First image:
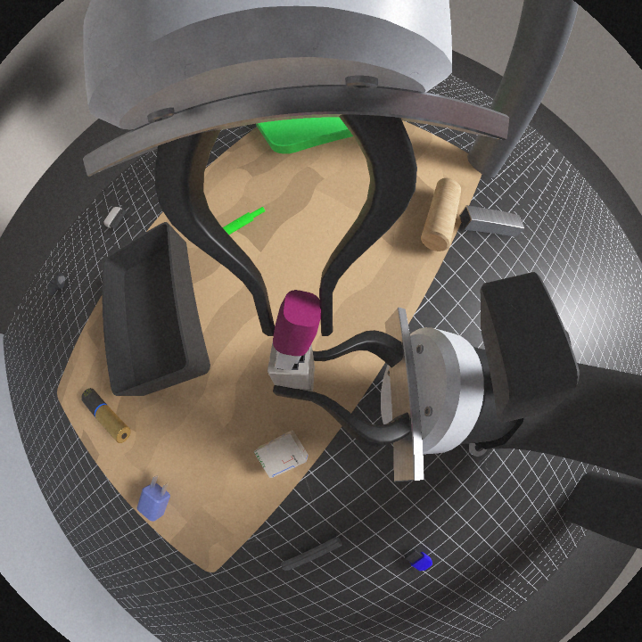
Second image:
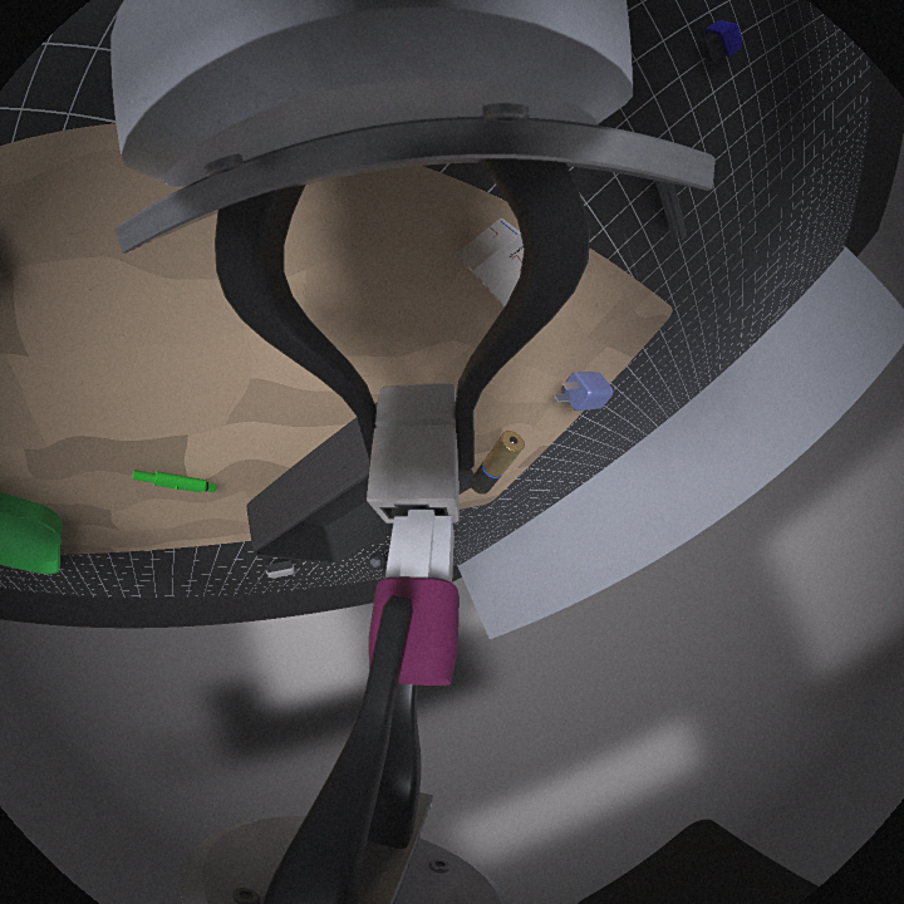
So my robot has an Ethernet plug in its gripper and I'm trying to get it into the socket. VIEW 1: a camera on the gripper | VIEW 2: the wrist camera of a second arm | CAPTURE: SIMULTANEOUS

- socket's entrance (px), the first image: [289, 354]
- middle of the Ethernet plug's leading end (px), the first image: [284, 356]
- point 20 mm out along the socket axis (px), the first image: [281, 326]
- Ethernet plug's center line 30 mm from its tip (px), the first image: [301, 311]
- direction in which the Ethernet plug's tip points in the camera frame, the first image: [-0.28, 0.57, 0.77]
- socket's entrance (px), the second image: [415, 513]
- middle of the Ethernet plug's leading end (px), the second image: [425, 524]
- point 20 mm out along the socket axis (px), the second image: [412, 611]
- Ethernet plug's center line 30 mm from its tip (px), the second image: [411, 668]
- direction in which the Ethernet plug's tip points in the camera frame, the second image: [0.04, -0.70, 0.72]
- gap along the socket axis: 1.9 mm
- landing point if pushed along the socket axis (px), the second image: [425, 515]
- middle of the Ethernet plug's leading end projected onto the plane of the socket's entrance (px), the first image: [284, 358]
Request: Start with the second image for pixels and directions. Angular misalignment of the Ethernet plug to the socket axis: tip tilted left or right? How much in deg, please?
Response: right, 4°
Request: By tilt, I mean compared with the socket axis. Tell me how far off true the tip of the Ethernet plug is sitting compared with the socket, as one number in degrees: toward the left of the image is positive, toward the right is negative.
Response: -4°
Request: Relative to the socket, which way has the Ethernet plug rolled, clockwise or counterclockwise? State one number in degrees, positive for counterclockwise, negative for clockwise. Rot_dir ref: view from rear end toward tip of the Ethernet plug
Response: 2
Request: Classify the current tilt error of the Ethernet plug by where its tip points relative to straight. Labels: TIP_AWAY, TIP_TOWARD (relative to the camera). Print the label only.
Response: TIP_AWAY
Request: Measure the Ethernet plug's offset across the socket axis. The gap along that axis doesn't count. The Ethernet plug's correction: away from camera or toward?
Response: Toward the camera.
